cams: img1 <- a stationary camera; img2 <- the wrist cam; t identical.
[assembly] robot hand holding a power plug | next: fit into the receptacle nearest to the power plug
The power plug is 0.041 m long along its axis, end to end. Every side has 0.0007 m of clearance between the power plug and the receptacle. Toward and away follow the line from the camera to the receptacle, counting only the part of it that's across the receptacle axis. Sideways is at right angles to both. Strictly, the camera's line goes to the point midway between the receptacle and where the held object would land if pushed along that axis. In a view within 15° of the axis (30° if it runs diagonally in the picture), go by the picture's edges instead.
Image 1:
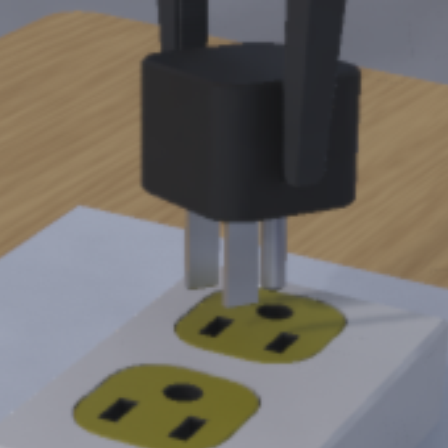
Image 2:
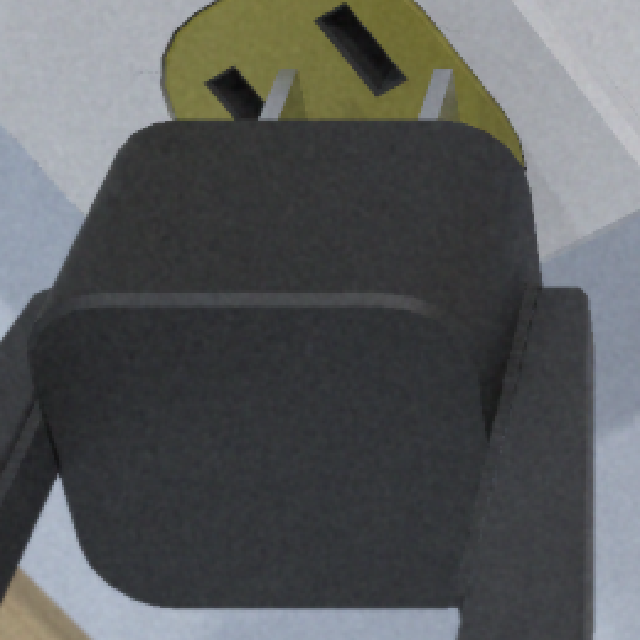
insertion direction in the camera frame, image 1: [-0.03, 0.84, 0.53]
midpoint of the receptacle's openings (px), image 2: (343, 127)
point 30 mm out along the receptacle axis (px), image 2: (215, 327)
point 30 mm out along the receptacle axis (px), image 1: (271, 162)

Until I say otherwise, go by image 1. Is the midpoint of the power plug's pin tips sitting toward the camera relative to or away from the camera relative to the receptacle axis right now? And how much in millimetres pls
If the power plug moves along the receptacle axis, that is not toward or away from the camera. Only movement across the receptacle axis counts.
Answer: away, 3.6 mm

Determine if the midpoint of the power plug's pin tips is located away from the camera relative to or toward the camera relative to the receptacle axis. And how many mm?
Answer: away, 3.6 mm

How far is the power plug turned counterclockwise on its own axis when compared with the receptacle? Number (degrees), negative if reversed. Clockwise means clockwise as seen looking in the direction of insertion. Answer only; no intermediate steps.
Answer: -32.3
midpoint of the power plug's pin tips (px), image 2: (381, 150)
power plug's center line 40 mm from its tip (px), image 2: (277, 460)
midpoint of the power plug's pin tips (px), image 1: (244, 292)
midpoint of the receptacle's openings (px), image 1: (261, 323)
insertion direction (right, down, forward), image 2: [0.12, -0.56, 0.82]

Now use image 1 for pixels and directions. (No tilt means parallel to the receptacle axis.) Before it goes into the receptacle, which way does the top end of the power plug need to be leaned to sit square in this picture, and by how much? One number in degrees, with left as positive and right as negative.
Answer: -2.0°

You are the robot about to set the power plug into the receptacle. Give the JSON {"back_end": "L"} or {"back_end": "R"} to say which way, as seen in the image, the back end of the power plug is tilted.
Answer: {"back_end": "L"}
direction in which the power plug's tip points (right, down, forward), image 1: [0.00, 0.91, 0.42]

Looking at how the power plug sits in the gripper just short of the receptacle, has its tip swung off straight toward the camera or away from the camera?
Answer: Its tip has swung 7.2° toward the camera.
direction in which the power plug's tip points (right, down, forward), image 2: [0.00, -0.60, 0.80]
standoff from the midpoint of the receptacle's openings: 4.2 mm
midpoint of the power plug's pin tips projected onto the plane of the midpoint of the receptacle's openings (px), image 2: (396, 124)
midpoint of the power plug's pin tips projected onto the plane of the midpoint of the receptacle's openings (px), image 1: (243, 314)
